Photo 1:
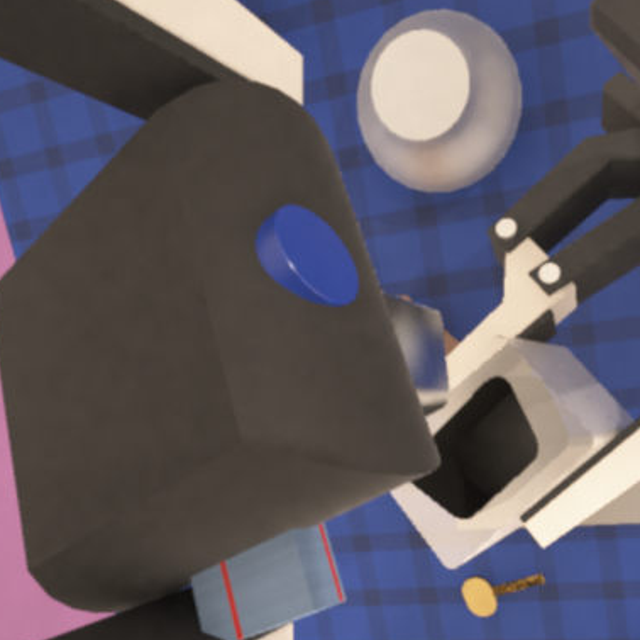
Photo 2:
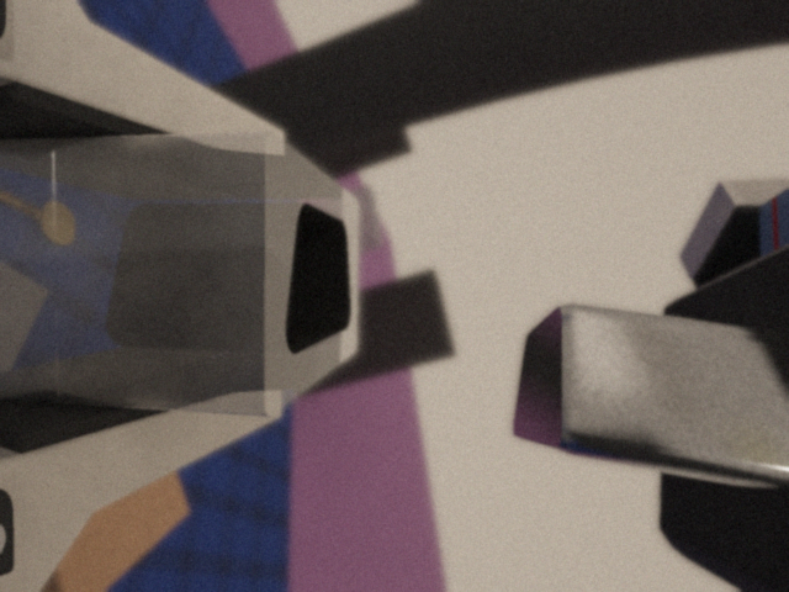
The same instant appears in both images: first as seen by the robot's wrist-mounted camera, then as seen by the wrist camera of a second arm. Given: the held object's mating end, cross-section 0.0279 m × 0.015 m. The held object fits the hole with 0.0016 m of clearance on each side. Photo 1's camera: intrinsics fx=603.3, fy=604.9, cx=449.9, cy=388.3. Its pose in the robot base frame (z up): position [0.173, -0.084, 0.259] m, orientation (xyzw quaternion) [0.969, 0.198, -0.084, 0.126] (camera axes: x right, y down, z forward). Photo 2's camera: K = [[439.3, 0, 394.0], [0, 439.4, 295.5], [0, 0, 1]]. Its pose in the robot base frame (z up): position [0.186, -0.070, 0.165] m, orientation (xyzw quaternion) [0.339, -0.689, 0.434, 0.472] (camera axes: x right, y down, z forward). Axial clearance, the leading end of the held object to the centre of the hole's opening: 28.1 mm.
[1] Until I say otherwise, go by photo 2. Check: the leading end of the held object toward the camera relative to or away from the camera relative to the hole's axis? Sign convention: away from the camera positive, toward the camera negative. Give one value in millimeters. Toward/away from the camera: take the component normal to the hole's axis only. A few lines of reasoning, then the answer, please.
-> Photo 2: tip at [535, 379], hole at [326, 276]
Photo 1: tip at [388, 388], hole at [474, 454]
Let g be the gap along the axis, d the offset away from photo 2's camera, and s the offset downward in photo 2
s ≈ 12.5 mm
In photo 2 it looks 24.8 mm out along the axis: 0.96 g + 0.28 d - 0.03 s = 24.8
In photo 1 it looks 10.5 mm out along the axis: 0.42 g + 0.85 d + 0.31 s = 10.5
Solving: g = 28.0 mm, d = -6.0 mm
So: -6.0
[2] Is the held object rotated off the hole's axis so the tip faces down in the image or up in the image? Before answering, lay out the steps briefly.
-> Tip at [535, 379]
20 mm back along its center line: [715, 408]
If it were straight, that would be at [717, 387]
The difference has a component of 20.6 px down in the image
At about 8.9 px/mm, that's 20.6 / 8.9 = 2.3 mm
Its rear end leans asin(2.3 / 20) = 7° that way, so its tip points up in the image
So: Up
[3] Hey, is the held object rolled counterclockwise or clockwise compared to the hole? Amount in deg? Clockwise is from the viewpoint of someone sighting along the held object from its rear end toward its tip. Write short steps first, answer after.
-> Across its tip, its midline runs from [529, 440] to [540, 321]
Matched to the hole, that would run from [526, 437] to [544, 320]
So it's rolled about 18° clockwise
So: 18 degrees clockwise
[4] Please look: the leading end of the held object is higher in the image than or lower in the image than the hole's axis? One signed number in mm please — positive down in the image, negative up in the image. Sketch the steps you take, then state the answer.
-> Tip at [535, 379], hole at [326, 276]
Gap along the axis ≈ 28.1 mm
Pushed straight in, it lands at [309, 368]
Its miss has a component of 92.2 px down in the image
Scale that way ≈ 7.36 px/mm
Offset = 92.2 / 7.36 = 12.5 mm
So: 12.5
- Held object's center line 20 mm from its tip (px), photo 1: [299, 377]
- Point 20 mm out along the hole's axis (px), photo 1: [426, 467]
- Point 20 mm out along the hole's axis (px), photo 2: [467, 279]
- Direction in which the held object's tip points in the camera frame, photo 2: [-0.98, -0.14, 0.13]
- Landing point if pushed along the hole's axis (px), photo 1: [462, 386]
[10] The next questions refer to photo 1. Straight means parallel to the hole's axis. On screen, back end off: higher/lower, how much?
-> Higher, 6°
